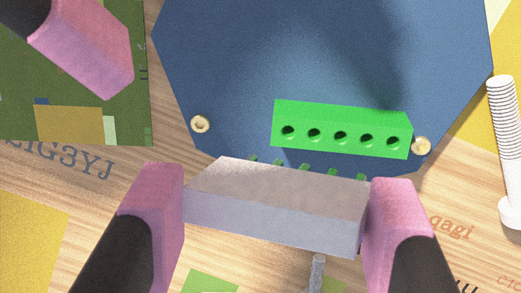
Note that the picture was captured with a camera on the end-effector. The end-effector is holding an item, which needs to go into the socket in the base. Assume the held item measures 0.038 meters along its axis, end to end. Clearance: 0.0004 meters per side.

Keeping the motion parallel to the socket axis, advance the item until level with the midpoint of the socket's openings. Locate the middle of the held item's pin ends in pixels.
x=304, y=149
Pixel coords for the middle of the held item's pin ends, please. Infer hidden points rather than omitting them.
x=305, y=168
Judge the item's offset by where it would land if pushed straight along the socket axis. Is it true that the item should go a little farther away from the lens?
No
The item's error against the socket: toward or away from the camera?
Away
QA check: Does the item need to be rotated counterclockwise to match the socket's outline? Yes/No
No
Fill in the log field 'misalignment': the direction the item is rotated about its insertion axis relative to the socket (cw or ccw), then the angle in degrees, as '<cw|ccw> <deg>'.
ccw 2
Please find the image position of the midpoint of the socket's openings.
x=340, y=137
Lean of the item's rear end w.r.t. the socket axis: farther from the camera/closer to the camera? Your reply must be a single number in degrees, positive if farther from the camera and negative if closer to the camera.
-10
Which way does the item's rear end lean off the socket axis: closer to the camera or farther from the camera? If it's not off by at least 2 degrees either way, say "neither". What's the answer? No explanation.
Closer
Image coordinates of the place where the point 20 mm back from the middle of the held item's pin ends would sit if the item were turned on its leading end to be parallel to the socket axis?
x=306, y=205
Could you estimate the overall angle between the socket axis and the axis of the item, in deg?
17
